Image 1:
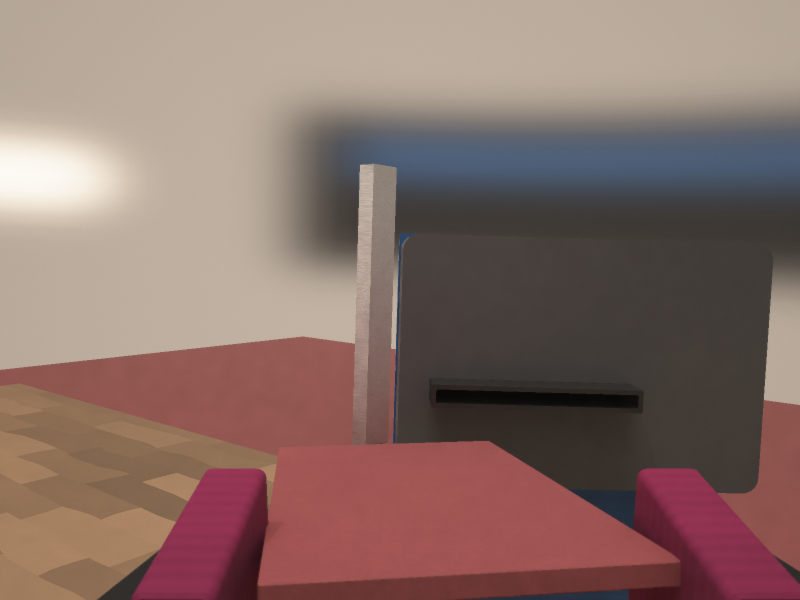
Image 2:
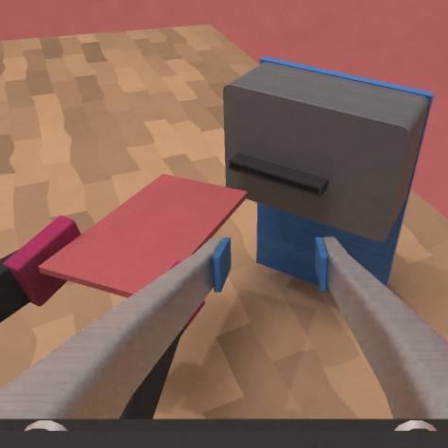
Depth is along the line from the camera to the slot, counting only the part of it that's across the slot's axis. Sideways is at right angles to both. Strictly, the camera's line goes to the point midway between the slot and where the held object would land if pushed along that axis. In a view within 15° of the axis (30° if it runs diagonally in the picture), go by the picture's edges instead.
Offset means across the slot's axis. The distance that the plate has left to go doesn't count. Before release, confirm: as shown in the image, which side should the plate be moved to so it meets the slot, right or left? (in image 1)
Right
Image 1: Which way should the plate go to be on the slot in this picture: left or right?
right
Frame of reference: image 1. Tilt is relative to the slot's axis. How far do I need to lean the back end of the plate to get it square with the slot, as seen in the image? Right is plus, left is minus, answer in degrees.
-7.1°
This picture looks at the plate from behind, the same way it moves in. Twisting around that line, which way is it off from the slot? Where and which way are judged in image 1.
Counterclockwise.
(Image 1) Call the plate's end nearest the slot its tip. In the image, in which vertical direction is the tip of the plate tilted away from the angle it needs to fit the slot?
Down
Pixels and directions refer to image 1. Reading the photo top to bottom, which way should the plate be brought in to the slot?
Toward the top
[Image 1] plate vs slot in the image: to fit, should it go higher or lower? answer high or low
high
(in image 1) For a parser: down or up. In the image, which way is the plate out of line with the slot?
down
